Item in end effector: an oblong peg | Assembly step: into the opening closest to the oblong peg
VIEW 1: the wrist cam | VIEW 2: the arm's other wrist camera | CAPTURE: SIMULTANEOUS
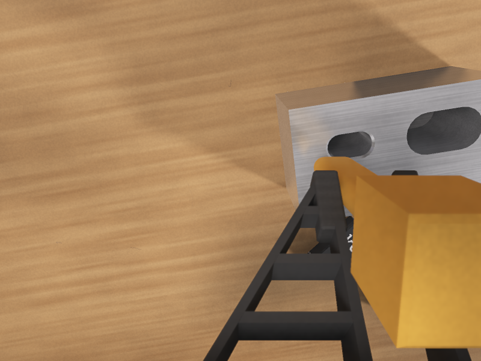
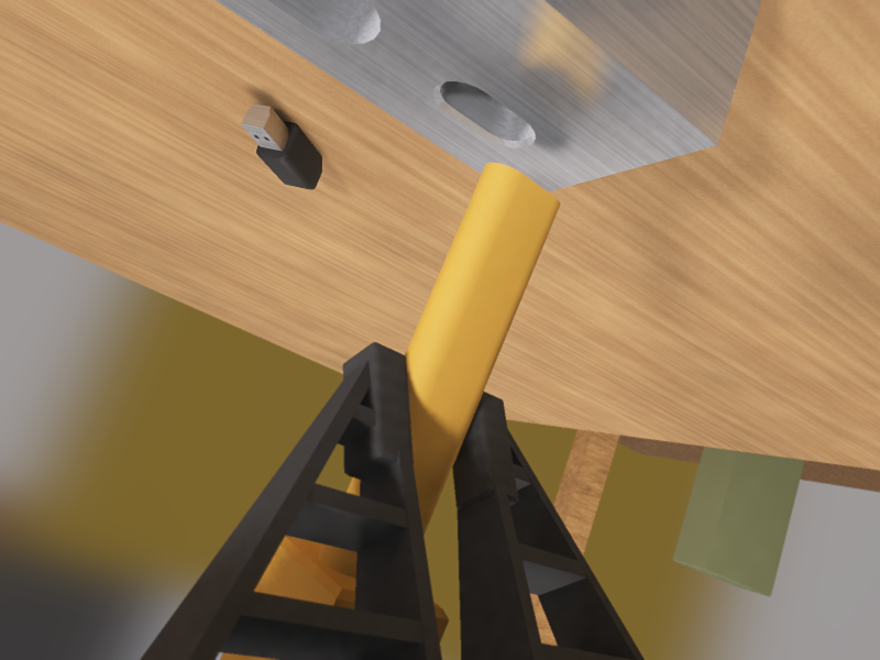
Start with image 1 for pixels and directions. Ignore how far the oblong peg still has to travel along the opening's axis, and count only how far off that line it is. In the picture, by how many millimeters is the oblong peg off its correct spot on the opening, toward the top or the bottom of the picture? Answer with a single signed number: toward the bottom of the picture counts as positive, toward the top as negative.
+5.0 mm

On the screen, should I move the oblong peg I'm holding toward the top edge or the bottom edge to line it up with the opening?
top

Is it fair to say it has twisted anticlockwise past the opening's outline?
No

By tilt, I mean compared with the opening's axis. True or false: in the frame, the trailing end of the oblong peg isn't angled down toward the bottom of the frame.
True

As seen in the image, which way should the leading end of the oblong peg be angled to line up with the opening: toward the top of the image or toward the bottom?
top

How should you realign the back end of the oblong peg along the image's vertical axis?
Tilt it down

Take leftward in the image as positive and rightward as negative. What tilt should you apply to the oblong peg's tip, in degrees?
3°

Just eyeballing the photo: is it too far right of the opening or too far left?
It's too far left.
